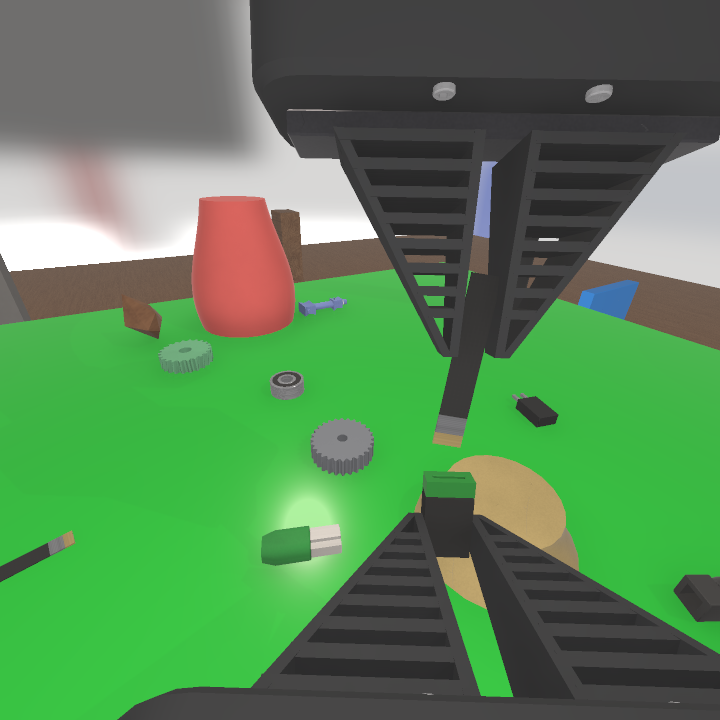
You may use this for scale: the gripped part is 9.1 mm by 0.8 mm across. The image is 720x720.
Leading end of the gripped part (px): (446,444)
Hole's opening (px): (449,476)
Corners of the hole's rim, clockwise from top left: (433,475), (464,476), (465,478), (433,477)
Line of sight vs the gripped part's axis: 67°
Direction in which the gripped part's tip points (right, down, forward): [-0.16, 0.96, 0.22]
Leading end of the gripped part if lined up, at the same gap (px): (450,456)
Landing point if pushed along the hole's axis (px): (444,464)

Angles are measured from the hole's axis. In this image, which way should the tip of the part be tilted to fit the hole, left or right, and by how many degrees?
Right, 8 degrees

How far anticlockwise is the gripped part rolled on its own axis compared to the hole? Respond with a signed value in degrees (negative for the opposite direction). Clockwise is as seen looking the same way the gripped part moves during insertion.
0

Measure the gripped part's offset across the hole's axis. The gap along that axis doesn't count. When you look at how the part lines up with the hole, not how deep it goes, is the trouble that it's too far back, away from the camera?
Yes

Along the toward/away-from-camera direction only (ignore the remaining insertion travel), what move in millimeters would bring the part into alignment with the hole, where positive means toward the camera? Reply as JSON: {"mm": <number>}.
{"mm": 7.7}
